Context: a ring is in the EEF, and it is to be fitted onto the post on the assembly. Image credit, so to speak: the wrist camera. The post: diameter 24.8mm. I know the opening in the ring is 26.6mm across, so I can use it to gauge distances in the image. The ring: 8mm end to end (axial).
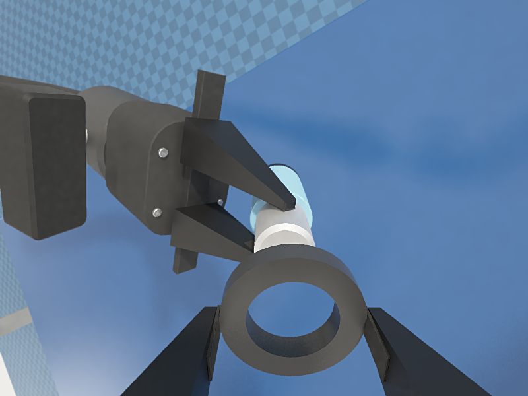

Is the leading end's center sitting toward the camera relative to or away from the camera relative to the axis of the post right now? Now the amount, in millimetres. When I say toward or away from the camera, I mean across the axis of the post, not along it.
0.0 mm
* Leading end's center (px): (290, 303)
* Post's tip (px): (285, 254)
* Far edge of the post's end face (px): (287, 276)
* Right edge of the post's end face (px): (311, 251)
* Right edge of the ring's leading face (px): (358, 296)
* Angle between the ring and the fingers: 0°
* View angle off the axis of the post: 31°
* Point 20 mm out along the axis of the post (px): (288, 285)
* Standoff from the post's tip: 29.0 mm
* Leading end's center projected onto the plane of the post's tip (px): (285, 254)
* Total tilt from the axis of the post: 0°
